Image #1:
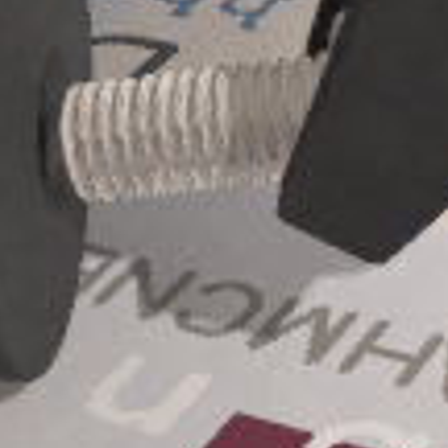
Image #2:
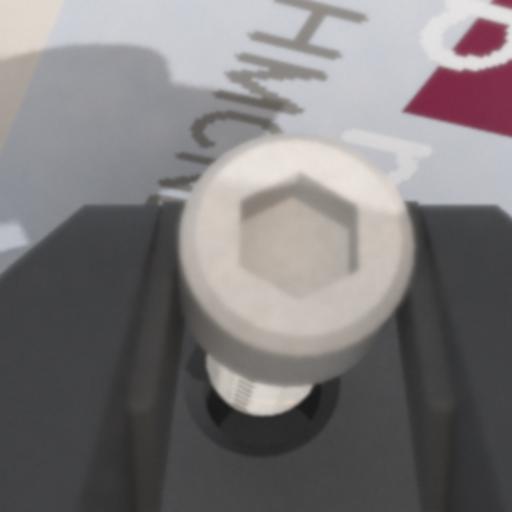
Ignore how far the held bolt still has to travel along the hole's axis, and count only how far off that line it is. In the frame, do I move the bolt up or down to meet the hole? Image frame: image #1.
up
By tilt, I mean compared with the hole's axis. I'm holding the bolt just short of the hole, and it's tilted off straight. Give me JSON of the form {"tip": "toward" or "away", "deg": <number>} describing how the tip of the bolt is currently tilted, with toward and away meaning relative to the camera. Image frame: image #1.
{"tip": "away", "deg": 10}
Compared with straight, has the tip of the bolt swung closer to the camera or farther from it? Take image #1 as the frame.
farther
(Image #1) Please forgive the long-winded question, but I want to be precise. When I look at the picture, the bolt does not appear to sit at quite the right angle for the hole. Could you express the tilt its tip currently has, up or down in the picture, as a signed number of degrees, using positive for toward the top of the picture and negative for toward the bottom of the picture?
-6°
